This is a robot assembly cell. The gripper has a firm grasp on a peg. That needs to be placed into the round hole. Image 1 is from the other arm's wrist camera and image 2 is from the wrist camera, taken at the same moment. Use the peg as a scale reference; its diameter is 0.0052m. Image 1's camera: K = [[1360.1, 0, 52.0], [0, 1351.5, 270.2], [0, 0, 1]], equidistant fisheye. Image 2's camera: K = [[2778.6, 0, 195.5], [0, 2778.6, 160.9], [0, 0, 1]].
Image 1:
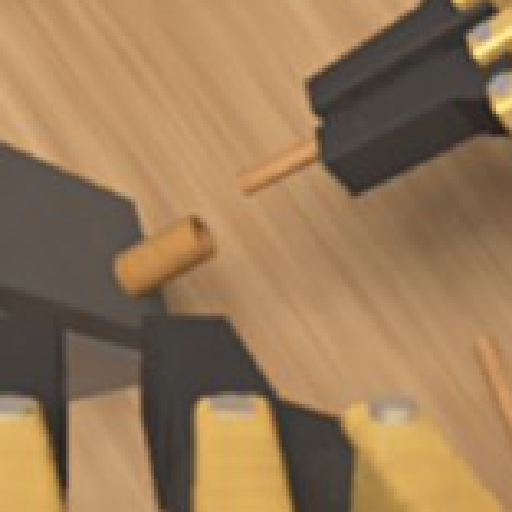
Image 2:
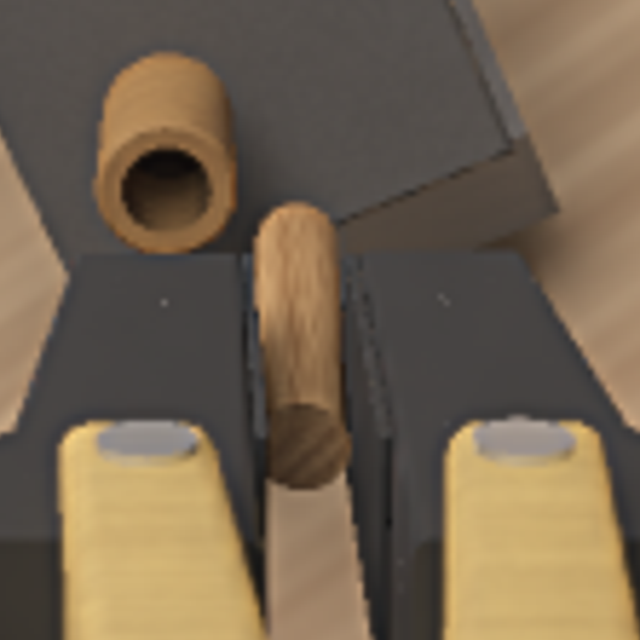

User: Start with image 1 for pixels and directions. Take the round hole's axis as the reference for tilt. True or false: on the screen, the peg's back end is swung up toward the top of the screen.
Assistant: False
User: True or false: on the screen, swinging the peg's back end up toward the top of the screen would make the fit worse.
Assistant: False
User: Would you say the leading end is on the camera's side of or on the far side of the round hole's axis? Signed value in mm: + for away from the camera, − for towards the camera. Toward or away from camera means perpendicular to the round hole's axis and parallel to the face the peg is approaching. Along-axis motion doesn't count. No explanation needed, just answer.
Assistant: 6.9
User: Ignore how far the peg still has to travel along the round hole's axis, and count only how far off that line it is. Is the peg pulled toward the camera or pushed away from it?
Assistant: pushed
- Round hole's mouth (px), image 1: (203, 235)
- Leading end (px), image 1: (242, 184)
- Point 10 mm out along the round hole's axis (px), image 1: (244, 212)
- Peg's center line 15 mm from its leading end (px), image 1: (305, 152)
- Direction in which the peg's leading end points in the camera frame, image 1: [-0.79, 0.40, 0.47]
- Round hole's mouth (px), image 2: (166, 190)
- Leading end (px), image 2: (297, 241)
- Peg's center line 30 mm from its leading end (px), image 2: (302, 427)
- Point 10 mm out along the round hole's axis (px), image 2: (165, 235)
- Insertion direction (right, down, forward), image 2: [0.00, -0.28, 0.96]
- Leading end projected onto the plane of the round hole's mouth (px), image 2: (291, 195)
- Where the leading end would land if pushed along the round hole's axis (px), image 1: (201, 207)
